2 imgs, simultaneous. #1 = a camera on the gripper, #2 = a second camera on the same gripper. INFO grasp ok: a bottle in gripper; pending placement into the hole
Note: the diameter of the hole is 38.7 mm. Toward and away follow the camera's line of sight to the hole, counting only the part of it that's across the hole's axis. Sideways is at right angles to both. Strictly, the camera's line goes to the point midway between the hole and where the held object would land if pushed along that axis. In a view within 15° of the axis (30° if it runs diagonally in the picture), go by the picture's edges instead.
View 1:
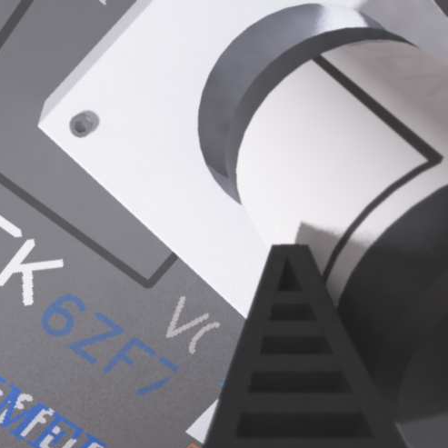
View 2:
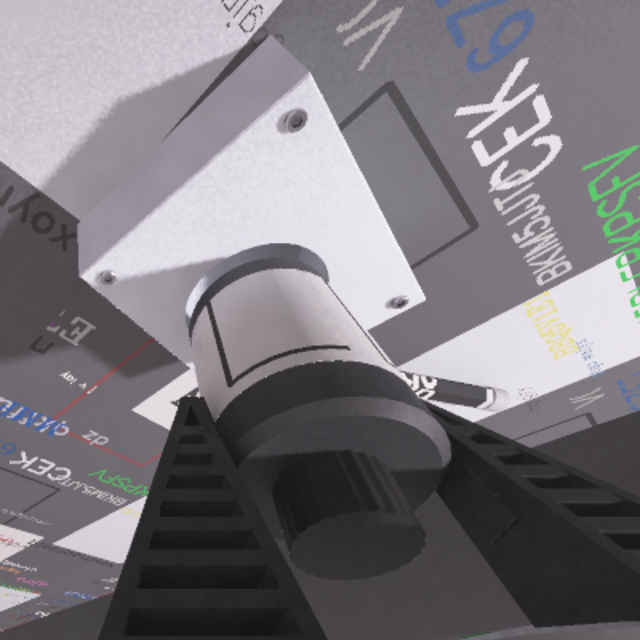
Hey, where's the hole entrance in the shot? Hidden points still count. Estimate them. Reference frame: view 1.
(305, 117)
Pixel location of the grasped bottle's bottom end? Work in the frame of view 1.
(327, 132)
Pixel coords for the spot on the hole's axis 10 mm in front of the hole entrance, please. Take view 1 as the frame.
(321, 128)
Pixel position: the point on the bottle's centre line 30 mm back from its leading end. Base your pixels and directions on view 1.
(413, 222)
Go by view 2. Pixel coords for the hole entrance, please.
(254, 304)
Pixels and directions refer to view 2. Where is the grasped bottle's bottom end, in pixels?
(257, 321)
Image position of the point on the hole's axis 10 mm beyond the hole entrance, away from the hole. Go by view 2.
(264, 328)
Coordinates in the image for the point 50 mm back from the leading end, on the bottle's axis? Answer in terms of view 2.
(313, 450)
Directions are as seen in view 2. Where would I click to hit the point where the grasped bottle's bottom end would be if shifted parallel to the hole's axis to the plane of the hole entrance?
(250, 302)
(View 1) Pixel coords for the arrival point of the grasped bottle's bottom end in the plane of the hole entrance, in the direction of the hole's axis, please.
(313, 122)
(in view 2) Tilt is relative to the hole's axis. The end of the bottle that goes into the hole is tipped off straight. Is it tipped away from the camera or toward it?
away
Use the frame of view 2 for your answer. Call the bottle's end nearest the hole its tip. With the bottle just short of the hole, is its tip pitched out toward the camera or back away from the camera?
Back away from the camera
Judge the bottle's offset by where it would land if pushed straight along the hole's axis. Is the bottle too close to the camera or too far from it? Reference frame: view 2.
Too close
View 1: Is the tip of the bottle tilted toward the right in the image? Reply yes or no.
no
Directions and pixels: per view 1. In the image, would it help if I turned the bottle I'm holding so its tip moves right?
Yes
